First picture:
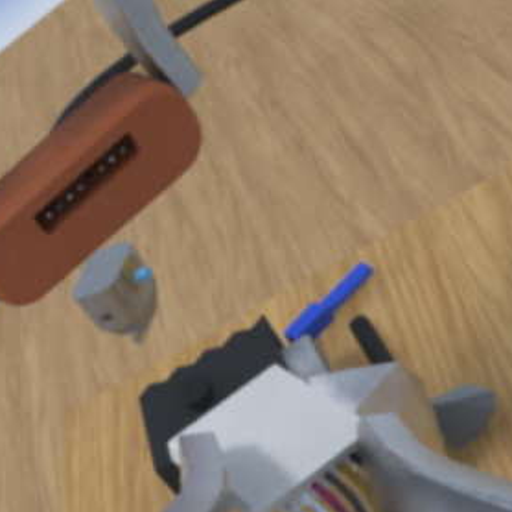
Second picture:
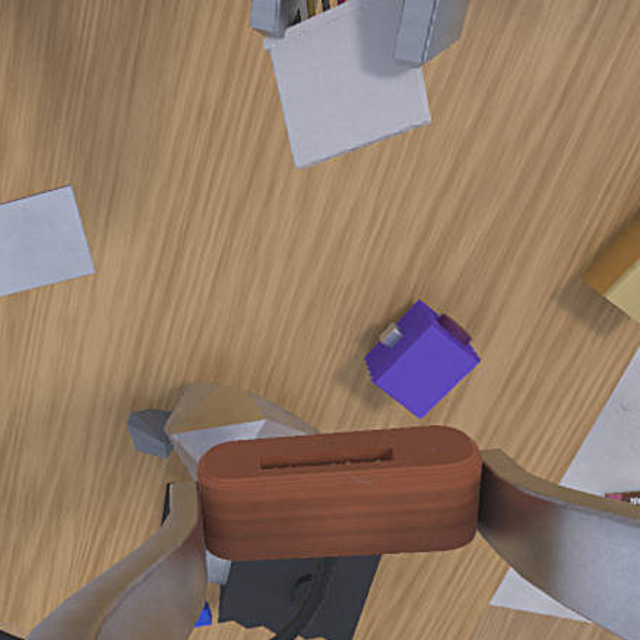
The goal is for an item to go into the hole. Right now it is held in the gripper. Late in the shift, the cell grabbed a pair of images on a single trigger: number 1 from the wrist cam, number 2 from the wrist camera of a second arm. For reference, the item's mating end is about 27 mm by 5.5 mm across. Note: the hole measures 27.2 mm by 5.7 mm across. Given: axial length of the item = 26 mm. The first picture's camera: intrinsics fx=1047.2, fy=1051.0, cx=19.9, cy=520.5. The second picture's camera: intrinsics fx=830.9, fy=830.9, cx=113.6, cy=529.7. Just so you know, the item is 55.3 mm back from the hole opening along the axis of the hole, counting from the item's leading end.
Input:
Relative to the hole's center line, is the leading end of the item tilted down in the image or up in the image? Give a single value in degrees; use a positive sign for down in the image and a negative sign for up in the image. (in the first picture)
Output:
-6.8

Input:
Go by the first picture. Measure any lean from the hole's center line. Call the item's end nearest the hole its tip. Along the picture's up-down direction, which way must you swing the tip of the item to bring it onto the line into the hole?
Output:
Downward

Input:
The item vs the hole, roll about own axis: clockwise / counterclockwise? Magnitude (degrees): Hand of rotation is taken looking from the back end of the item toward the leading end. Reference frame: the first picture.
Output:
15.5° clockwise

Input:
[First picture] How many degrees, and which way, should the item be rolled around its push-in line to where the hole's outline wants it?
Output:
15.5° counterclockwise.

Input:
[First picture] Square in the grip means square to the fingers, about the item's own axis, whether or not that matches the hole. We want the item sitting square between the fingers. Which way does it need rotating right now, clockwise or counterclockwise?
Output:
It needs rotating clockwise, by 10.9°.

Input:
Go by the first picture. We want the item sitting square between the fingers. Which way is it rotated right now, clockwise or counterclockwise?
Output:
Right now it's rotated counterclockwise, by 10.9°.

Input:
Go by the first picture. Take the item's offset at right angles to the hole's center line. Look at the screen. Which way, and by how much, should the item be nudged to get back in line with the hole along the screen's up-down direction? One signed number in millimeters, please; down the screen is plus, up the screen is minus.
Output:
-31 mm

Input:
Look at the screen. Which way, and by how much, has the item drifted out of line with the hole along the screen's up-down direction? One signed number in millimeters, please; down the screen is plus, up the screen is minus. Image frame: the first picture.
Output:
+31 mm

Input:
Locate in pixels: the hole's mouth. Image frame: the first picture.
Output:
[87, 184]

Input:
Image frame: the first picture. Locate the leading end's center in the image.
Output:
[223, 411]

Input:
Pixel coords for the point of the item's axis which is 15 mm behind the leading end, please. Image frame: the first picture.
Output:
[277, 449]

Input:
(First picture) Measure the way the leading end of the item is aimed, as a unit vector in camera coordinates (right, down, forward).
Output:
[-0.53, -0.53, 0.66]

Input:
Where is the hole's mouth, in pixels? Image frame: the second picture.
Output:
[326, 458]

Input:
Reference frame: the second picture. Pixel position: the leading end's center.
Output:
[361, 146]

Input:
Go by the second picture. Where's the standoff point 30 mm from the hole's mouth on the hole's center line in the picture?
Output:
[322, 320]

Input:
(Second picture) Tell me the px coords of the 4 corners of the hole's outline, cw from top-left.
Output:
[260, 457], [391, 447], [395, 460], [260, 469]

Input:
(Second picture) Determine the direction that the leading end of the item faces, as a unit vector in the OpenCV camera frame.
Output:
[0.27, 0.94, 0.21]

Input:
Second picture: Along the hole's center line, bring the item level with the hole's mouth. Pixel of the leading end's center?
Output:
[361, 395]

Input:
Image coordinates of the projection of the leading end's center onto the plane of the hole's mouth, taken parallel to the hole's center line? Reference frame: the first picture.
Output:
[128, 315]
